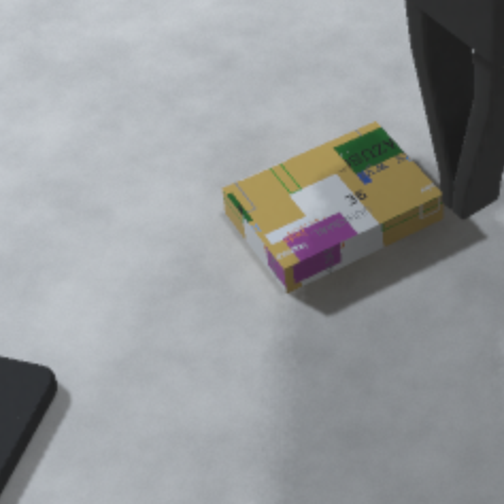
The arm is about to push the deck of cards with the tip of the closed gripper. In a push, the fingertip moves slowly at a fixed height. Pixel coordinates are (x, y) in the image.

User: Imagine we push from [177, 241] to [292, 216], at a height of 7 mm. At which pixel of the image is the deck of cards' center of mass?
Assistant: [333, 203]

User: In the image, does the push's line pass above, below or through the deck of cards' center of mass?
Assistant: Through it

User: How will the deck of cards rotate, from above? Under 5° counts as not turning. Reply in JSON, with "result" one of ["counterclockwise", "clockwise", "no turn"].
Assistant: {"result": "no turn"}
